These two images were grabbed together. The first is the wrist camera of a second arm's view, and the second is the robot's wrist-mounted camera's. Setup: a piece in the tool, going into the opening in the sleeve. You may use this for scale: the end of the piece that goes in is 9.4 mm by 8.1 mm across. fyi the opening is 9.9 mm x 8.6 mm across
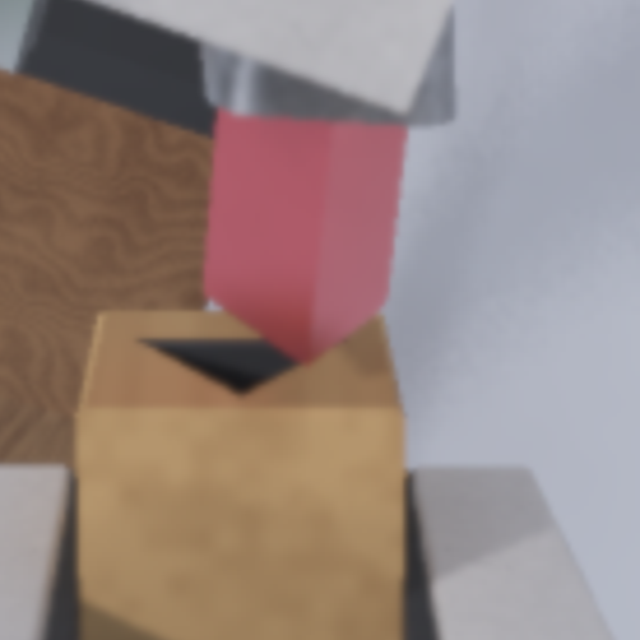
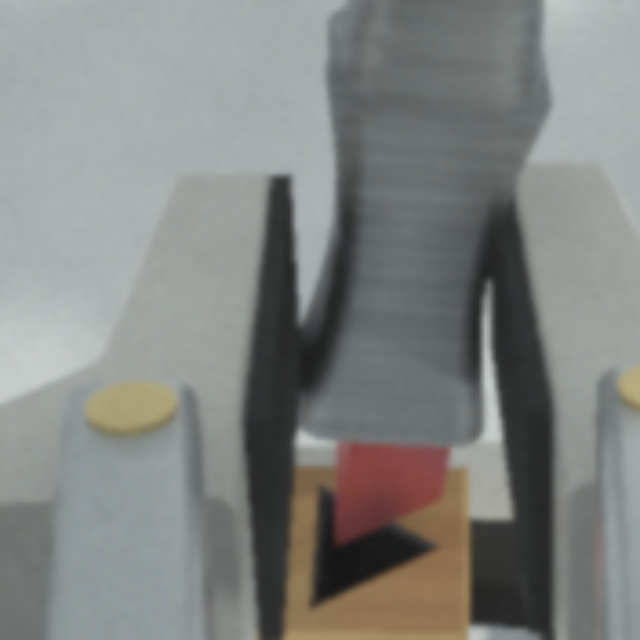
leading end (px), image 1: (298, 324)
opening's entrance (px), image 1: (241, 356)
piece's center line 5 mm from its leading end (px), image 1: (308, 229)
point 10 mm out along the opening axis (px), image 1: (241, 160)
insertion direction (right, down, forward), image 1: [0.00, 0.95, 0.30]
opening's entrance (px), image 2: (356, 546)
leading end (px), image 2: (370, 499)
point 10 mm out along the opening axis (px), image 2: (352, 467)
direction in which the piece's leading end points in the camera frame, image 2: [-0.11, 0.78, 0.62]
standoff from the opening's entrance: 2.0 mm
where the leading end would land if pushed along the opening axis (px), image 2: (371, 514)
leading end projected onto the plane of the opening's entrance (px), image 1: (298, 362)
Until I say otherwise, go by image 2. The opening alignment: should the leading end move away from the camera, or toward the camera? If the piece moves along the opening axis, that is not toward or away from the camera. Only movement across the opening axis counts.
toward
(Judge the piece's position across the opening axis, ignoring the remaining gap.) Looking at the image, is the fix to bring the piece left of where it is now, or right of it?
The fix is to bring it left.
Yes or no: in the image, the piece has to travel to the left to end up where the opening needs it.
Yes
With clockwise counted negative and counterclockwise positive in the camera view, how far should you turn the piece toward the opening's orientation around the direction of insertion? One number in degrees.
-3.1°
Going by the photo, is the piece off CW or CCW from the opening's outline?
It's off 3.1° CCW.
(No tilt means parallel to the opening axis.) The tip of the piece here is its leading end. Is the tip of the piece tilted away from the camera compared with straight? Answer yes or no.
no
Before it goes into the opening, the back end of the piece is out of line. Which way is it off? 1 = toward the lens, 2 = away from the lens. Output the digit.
2
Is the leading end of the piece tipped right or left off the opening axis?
left
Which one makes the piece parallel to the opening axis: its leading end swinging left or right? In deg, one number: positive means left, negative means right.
-7.4
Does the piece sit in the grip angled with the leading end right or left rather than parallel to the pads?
left
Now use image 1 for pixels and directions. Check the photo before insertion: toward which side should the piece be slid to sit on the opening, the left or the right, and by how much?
The left, 2.9 mm
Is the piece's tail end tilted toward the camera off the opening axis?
yes
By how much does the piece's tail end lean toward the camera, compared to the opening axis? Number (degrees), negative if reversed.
7.0
